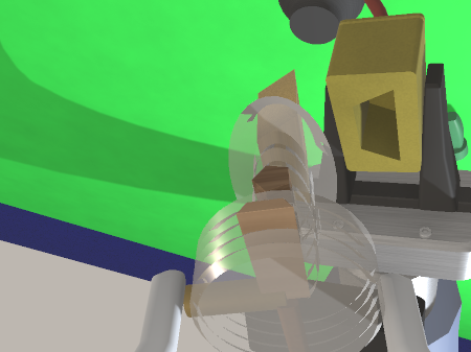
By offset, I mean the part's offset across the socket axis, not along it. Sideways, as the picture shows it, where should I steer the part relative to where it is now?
Further right
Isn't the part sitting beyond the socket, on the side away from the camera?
No
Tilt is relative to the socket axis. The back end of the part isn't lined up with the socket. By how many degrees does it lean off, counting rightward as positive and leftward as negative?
+12°
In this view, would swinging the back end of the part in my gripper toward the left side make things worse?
No
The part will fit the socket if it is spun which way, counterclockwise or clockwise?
counterclockwise
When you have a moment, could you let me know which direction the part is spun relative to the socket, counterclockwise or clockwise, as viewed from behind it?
Clockwise
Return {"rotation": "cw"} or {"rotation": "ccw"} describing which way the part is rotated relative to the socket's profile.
{"rotation": "cw"}
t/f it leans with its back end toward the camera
true
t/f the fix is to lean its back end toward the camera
false
